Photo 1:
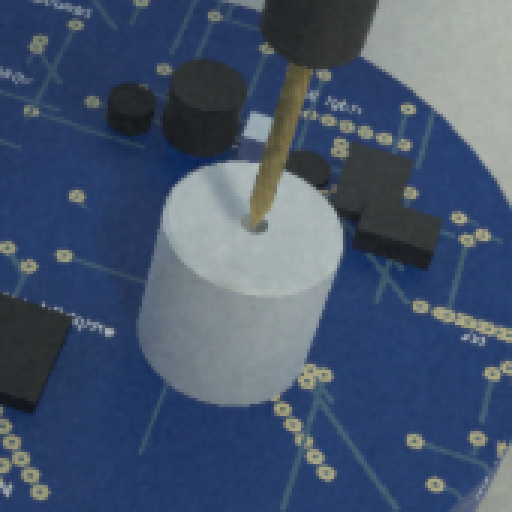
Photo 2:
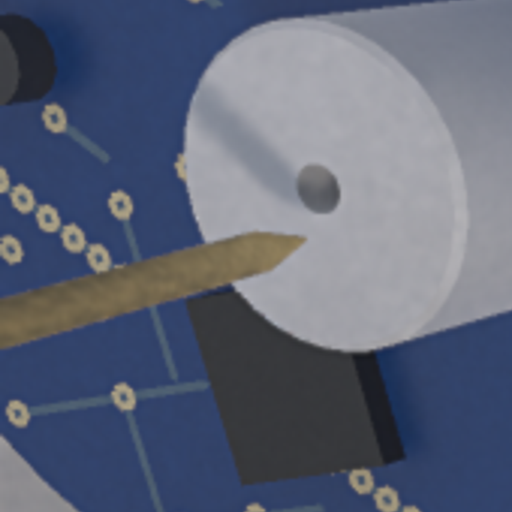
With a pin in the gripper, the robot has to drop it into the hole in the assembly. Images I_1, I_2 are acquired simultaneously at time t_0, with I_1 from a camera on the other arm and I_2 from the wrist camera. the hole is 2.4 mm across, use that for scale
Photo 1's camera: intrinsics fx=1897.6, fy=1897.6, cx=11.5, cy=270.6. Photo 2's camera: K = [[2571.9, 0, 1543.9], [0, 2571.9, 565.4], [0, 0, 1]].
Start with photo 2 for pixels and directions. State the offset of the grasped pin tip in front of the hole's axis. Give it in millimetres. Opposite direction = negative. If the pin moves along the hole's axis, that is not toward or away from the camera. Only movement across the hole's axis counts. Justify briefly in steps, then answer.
Photo 2: leading end at x=304, y=239, hole at x=318, y=189
Photo 1: leading end at x=253, y=225, hole at x=254, y=223
Let g be the gap along the axis, d the offset away from photo 2's camera, and s the offset downward in photo 2
s ≈ 2.1 mm
In photo 2 it looks 1.2 mm out along the axis: 0.66 g + 0.75 d - 0.01 s = 1.2
In photo 1 it looks 0.0 mm across the axis (right is positive): -1.0 d - 0.02 s = 0.0
Solving: g = 1.9 mm, d = 0.0 mm
=> 0.0

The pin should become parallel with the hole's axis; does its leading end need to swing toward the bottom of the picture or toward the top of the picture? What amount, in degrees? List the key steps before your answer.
Leading end at x=304, y=239
10 mm back along its center line: x=140, y=285
If it were straight, that would be at x=135, y=277
The difference has a component of 8.4 px toward the bottom of the picture
At about 24.42 px/mm, that's 8.4 / 24.42 = 0.3 mm
Its back end leans asin(0.3 / 10) = 2° that way, so its leading end points toward the top of the picture
=> Down, 2°
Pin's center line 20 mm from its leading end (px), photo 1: x=306, y=51
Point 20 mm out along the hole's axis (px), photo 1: x=305, y=46
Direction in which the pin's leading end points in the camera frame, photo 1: [-0.10, 0.63, 0.77]
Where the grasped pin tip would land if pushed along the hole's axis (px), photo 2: x=333, y=232
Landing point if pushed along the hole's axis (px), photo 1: x=249, y=240

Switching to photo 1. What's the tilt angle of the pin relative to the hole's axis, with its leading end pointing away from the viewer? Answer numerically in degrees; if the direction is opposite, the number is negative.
2

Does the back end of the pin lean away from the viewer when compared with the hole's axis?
No
